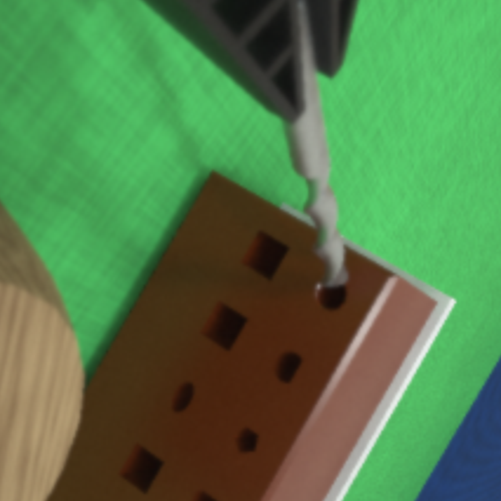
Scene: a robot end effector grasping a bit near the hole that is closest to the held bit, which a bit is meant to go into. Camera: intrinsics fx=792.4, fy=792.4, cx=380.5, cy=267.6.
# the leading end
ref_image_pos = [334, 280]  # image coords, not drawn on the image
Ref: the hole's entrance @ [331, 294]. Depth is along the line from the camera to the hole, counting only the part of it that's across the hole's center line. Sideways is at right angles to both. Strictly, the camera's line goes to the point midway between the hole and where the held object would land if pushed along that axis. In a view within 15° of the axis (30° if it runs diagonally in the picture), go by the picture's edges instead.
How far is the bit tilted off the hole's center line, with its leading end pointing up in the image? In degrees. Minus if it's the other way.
-19.7
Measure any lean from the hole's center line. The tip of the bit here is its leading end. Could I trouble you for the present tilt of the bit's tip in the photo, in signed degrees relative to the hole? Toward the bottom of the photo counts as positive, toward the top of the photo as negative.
+19.7°
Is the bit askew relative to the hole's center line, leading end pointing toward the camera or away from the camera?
Away
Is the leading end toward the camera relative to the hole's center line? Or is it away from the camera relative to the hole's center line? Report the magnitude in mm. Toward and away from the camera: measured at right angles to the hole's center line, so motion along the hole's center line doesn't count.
Toward, 1 mm
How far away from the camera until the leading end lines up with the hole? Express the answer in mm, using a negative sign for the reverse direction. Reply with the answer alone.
1
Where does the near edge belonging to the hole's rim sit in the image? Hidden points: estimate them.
[344, 300]
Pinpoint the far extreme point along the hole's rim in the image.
[318, 288]
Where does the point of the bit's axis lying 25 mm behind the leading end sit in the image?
[322, 222]
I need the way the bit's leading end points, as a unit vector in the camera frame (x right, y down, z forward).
[0.03, 0.43, 0.90]
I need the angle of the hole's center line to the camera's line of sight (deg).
18.8°
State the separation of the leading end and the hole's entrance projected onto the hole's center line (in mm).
5 mm
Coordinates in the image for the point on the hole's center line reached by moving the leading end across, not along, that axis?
[324, 291]
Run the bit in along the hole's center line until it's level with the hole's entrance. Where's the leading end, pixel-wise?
[340, 283]
